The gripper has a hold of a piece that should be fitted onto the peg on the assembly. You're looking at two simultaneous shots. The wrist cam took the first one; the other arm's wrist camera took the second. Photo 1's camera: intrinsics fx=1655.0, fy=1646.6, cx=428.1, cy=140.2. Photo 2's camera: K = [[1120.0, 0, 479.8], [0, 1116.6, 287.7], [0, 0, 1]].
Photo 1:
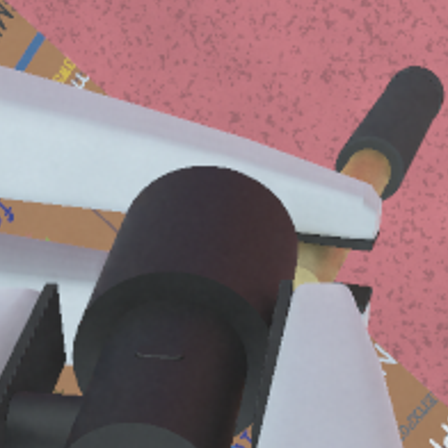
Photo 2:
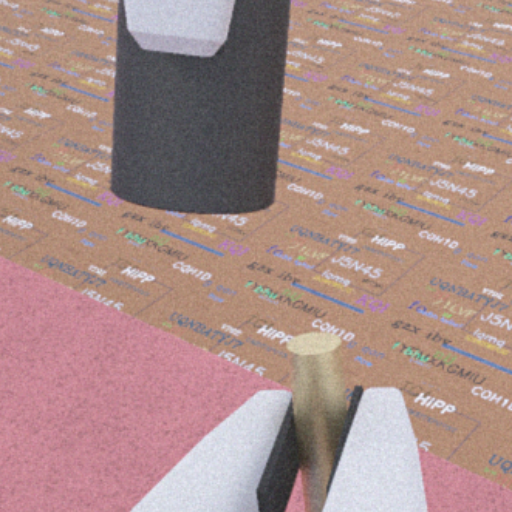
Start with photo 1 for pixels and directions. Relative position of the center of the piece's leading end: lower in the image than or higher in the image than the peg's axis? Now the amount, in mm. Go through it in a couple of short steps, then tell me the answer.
Leading end at (209, 246), peg at (293, 293)
Gap along the axis ≈ 22.1 mm
Pushed straight on, it lands at (252, 197)
Its miss has a component of 95.8 px up in the image
Scale that way ≈ 8.12 px/mm
Offset = 95.8 / 8.12 = 11.8 mm
Answer: Higher, 11.8 mm
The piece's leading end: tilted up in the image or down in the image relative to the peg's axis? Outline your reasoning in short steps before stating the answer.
Leading end at (209, 246)
30 mm back along its center line: (166, 391)
If it were straight, that would be at (131, 336)
The difference has a component of 56.9 px down in the image
At about 10.82 px/mm, that's 56.9 / 10.82 = 5.3 mm
Its tail end leans asin(5.3 / 30) = 10° that way, so its leading end points up in the image
Answer: Up
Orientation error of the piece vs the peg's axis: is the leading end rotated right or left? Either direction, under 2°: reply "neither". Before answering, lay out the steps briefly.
Leading end at (209, 246)
30 mm back along its center line: (166, 391)
If it were straight, that would be at (131, 336)
The difference has a component of 31.2 px right
At about 11.18 px/mm, that's 31.2 / 11.18 = 2.8 mm
Its tail end leans asin(2.8 / 30) = 5° that way, so its leading end points left
Answer: Left
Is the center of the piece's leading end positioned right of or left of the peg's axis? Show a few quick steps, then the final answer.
Leading end at (209, 246), peg at (293, 293)
Gap along the axis ≈ 22.1 mm
Pushed straight on, it lands at (252, 197)
Its miss has a component of 39.1 px left
Scale that way ≈ 8.33 px/mm
Offset = 39.1 / 8.33 = 4.7 mm
Answer: Left
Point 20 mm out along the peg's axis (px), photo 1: (260, 347)
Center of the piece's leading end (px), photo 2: (193, 196)
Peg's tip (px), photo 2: (313, 343)
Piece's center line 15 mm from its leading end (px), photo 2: (201, 67)
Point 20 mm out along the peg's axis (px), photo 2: (298, 195)
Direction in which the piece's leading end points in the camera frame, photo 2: [-0.13, 0.96, 0.27]
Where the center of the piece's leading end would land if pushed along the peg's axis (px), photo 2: (217, 365)
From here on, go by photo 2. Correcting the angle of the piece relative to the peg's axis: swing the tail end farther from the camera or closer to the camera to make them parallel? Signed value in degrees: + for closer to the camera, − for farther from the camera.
4
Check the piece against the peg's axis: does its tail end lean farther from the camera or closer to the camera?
Farther
